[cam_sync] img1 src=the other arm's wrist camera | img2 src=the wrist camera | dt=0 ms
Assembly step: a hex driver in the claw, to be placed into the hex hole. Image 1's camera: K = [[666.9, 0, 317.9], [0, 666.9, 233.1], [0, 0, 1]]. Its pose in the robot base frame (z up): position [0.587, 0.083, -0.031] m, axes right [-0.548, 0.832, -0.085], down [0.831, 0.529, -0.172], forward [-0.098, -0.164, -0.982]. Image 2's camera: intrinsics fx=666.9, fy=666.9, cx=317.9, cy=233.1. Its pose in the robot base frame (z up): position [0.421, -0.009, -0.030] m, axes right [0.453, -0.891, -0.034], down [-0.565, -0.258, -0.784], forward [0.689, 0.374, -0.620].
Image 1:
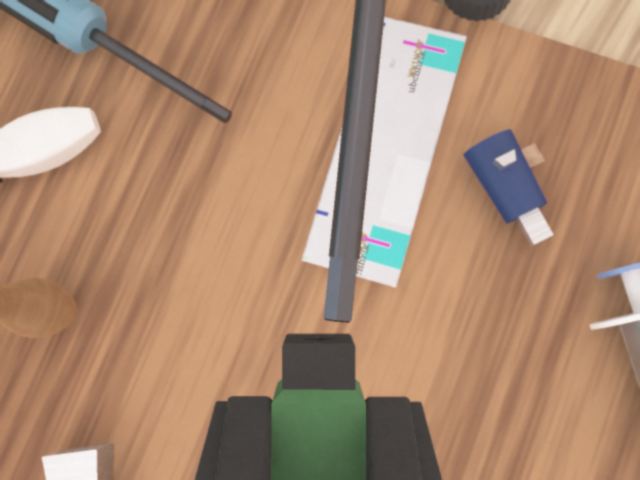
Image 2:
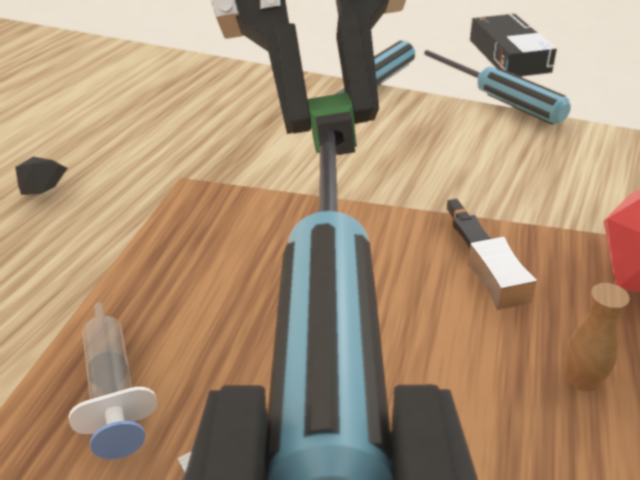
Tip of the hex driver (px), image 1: (337, 321)
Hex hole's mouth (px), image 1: (318, 338)
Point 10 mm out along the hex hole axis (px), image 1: (318, 276)
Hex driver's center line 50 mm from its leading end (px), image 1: (369, 12)
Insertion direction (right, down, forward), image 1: [0.00, 1.00, -0.01]
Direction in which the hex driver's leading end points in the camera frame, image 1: [-0.11, 0.99, -0.05]
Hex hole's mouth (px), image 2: (336, 138)
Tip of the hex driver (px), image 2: (327, 136)
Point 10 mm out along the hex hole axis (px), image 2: (340, 150)
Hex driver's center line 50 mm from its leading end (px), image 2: (328, 215)
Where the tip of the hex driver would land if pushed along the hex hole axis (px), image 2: (326, 133)
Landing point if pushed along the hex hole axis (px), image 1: (337, 340)
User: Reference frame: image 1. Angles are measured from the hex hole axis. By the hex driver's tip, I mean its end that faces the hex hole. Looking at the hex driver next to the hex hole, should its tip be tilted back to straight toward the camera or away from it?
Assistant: Its tip should be tilted back away from the camera.
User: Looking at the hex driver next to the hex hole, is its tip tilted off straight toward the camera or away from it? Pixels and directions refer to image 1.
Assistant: Its tip is tilted off toward the camera.
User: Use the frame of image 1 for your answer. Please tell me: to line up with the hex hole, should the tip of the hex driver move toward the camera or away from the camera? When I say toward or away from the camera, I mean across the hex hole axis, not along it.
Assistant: Away
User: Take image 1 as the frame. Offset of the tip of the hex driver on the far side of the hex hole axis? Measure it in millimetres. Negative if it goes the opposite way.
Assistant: -2.4
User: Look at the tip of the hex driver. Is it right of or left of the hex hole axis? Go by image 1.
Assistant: Right
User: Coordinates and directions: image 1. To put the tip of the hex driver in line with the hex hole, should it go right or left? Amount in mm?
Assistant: Left, 3.0 mm
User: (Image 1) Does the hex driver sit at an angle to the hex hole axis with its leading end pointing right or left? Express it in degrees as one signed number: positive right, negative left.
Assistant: -6
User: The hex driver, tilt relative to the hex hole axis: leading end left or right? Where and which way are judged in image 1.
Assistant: Left
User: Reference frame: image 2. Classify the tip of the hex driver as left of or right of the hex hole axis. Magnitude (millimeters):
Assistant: Left, 2.6 mm
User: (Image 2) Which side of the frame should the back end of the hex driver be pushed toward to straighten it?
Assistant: Right
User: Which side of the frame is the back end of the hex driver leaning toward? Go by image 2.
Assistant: Left
